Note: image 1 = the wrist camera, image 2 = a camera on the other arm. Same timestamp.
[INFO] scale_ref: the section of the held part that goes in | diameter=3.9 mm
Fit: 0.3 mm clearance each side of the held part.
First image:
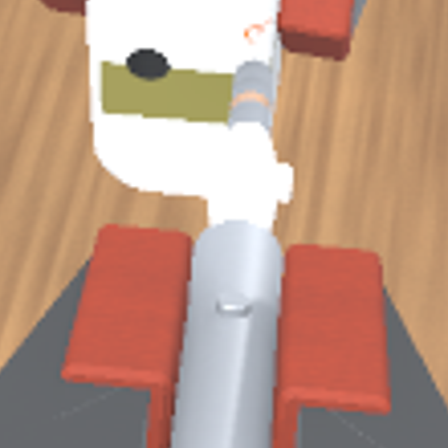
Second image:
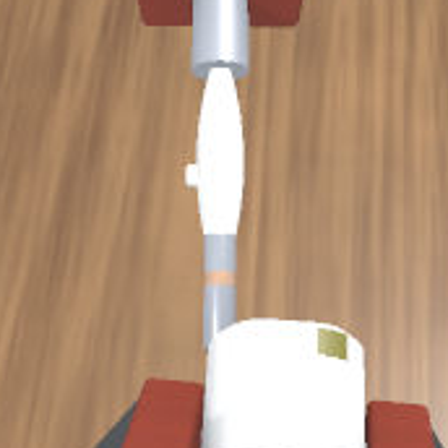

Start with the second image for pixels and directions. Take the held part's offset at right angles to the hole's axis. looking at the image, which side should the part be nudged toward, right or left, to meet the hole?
right
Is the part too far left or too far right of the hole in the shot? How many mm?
Left, 10.7 mm
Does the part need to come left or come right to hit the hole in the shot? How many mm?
Right, 10.7 mm
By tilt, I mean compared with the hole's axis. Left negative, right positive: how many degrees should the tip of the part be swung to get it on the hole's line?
-2°
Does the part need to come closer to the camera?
No.
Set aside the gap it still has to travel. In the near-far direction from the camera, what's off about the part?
It's too near the camera.
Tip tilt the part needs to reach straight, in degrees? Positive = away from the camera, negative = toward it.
-21°
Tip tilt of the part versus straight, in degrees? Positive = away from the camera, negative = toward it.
+21°
